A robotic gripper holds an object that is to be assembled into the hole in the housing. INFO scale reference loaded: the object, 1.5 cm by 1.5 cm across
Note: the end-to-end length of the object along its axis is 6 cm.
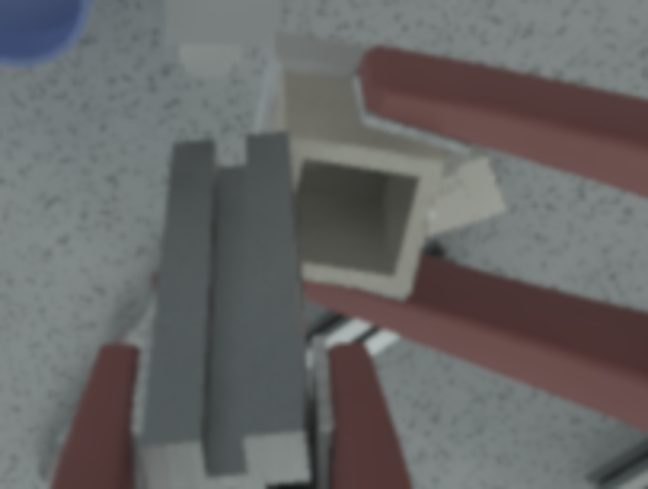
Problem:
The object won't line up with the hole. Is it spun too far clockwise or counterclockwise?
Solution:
It's spun 17° too far counterclockwise.

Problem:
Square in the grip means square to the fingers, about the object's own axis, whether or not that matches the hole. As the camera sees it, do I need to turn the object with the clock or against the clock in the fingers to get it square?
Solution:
with

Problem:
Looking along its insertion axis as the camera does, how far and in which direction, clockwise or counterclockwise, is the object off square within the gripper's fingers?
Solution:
It's 7° counterclockwise off square in the fingers.

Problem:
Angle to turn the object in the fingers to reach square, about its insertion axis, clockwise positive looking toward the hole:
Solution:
+7°

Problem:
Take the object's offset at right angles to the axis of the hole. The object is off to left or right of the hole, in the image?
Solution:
Left

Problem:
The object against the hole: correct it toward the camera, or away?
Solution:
away

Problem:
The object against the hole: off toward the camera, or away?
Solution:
toward the camera
